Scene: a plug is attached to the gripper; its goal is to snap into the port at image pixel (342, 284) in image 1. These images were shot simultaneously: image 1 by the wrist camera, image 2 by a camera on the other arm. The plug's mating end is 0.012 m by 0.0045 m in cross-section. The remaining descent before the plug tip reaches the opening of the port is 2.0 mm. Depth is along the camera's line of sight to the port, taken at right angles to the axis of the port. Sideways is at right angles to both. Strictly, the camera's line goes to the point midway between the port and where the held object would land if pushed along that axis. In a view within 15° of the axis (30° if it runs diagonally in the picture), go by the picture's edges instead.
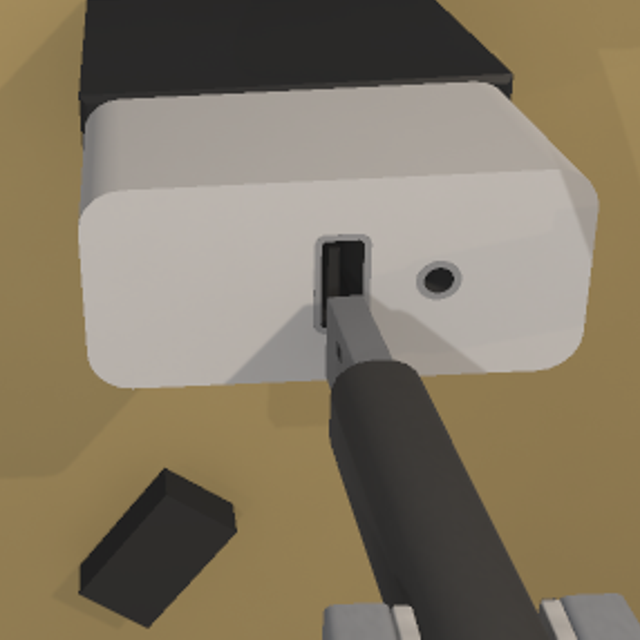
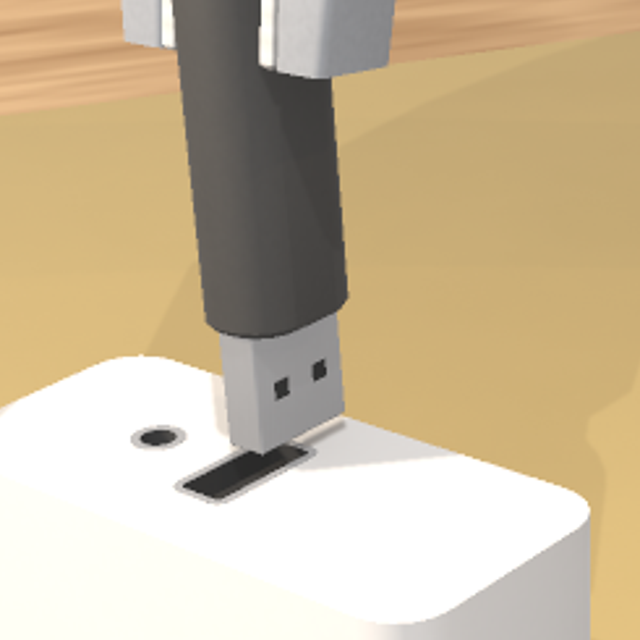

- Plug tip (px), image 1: [343, 335]
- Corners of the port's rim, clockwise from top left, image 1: [321, 241], [364, 239], [361, 326], [320, 328]
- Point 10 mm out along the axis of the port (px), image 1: [363, 340]
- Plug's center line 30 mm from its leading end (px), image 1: [434, 557]
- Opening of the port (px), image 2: [245, 469]
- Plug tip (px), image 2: [288, 429]
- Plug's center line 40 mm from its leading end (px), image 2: [250, 20]
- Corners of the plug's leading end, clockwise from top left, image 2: [228, 445], [312, 403], [346, 412], [262, 456]
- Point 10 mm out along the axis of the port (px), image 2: [238, 373]
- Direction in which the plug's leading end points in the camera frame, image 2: [0.09, 0.92, 0.39]
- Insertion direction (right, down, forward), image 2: [0.07, 0.91, 0.42]
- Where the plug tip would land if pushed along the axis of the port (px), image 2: [289, 447]
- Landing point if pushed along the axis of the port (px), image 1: [339, 324]

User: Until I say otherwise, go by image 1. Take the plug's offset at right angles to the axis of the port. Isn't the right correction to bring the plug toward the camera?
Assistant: Yes

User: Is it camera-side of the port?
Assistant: No.

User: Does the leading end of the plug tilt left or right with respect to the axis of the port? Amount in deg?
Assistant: Left, 2 deg

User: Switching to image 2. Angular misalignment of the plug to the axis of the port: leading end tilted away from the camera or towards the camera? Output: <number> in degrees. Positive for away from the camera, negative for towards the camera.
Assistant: -1
